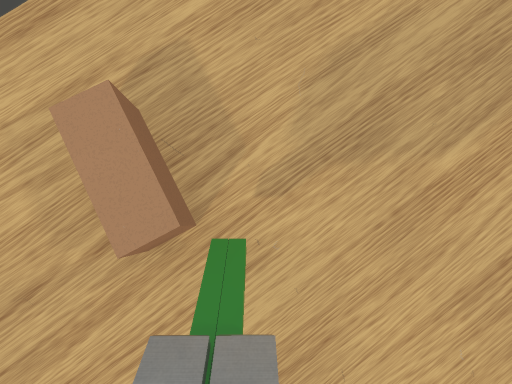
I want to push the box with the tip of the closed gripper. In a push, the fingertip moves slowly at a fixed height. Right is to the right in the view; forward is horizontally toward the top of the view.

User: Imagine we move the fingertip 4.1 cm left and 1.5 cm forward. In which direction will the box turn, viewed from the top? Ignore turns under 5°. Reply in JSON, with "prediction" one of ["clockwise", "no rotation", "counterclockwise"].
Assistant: {"prediction": "clockwise"}

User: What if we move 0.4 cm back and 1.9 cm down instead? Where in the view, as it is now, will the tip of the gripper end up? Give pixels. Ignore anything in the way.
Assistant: (232, 247)

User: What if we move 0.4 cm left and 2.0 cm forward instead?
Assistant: (221, 206)
